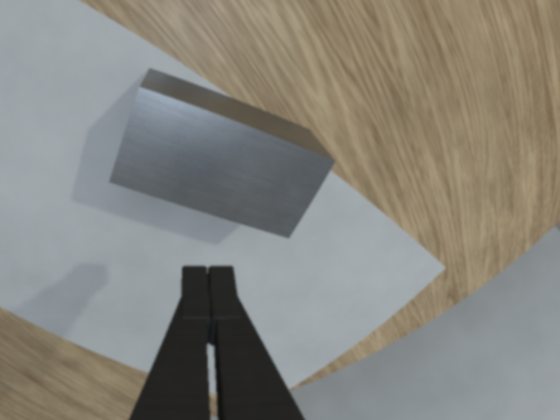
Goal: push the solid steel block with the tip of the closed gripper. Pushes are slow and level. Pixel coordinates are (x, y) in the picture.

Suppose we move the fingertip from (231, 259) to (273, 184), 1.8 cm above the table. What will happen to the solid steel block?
It slides, and turns counterclockwise by about 20° (seen from above).
